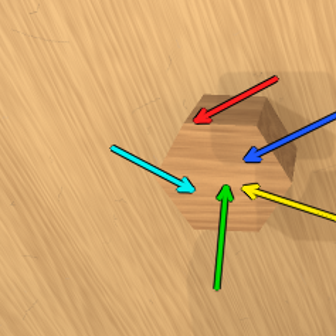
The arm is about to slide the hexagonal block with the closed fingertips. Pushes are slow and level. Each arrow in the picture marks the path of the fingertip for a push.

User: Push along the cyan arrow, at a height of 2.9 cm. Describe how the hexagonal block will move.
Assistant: It slides, and turns counterclockwise by about 25° (seen from above).
